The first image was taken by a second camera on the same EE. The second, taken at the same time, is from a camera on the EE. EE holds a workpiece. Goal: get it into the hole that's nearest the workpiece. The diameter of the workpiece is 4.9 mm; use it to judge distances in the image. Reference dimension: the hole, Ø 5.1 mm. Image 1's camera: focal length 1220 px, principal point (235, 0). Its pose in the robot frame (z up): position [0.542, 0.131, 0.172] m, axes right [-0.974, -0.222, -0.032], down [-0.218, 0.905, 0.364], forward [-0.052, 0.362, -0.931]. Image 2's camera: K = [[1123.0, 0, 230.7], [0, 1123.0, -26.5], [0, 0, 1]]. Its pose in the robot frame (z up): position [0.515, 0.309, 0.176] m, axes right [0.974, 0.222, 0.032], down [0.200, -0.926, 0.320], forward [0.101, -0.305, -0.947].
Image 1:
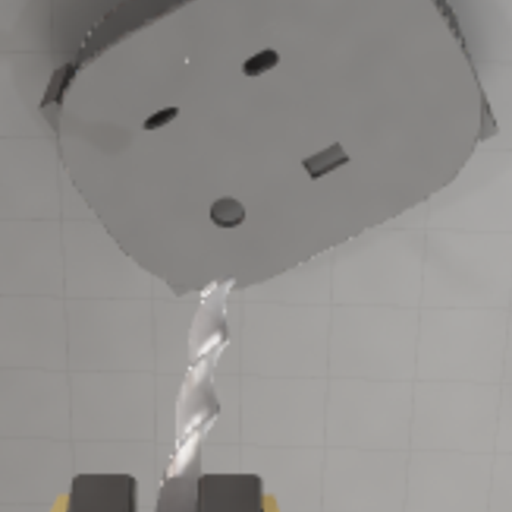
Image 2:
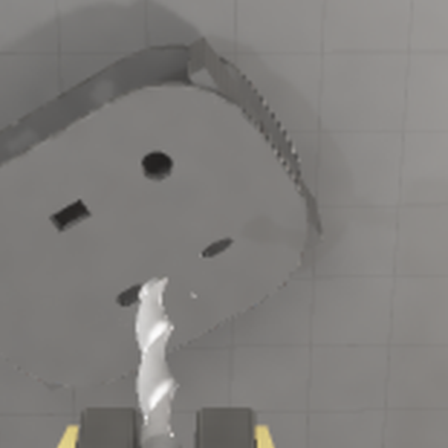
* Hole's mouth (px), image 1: (227, 212)
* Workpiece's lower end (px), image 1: (218, 287)
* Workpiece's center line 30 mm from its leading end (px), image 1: (187, 468)
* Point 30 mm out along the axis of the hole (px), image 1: (218, 341)
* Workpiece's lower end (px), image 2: (153, 287)
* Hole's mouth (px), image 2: (157, 166)
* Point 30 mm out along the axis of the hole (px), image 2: (150, 274)
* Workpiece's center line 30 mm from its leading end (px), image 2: (159, 432)
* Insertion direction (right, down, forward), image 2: [-0.03, -0.32, 0.95]
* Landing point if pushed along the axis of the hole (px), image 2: (158, 193)
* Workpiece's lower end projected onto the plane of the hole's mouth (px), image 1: (226, 183)
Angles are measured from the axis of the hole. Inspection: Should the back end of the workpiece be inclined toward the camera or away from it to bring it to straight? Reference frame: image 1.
The back end should be inclined 2.7° toward the camera.
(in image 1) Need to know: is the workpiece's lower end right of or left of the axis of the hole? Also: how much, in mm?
Left, 0.5 mm
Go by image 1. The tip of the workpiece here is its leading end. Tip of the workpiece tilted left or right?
Right
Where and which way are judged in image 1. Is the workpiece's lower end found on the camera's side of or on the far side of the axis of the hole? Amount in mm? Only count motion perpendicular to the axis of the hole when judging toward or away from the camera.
Camera's side, 4.9 mm
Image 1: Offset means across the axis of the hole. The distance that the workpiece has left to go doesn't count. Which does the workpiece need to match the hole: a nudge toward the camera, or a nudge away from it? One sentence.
It needs a nudge away from the camera.
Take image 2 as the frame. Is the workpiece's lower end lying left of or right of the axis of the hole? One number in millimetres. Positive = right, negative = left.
0.5
